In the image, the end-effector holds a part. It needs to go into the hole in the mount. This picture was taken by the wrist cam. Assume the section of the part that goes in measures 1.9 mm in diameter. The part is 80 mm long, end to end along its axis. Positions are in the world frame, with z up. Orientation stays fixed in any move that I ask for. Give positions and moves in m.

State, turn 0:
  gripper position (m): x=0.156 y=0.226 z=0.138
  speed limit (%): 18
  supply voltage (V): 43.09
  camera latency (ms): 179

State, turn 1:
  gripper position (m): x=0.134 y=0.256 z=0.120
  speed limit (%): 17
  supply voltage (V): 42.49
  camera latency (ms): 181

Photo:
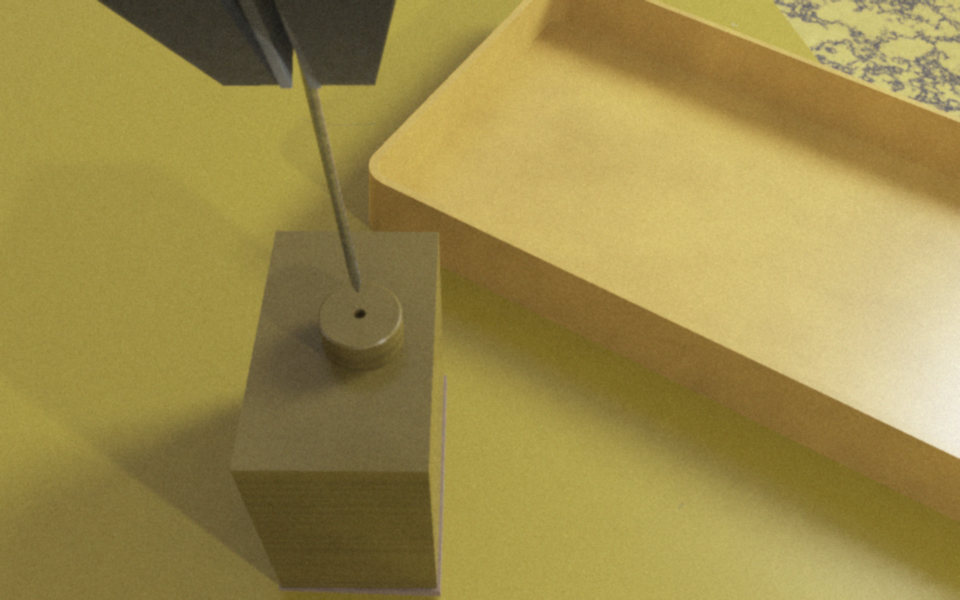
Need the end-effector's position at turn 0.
x=0.156 y=0.226 z=0.138
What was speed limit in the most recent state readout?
17%
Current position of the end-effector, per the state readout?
x=0.134 y=0.256 z=0.120
